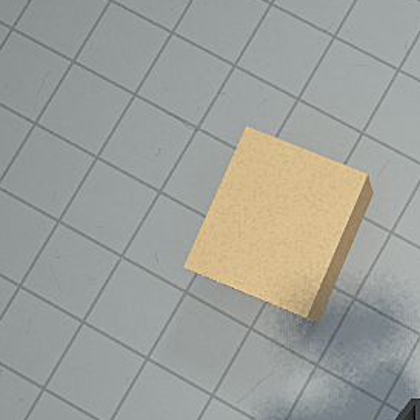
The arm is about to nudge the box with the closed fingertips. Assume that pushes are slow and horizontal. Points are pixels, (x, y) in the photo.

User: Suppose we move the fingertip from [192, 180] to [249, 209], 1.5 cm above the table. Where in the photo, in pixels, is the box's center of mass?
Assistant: [283, 228]

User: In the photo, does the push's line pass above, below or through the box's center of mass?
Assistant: Through it

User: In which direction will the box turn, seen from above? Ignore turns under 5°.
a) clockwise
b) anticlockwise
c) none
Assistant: c
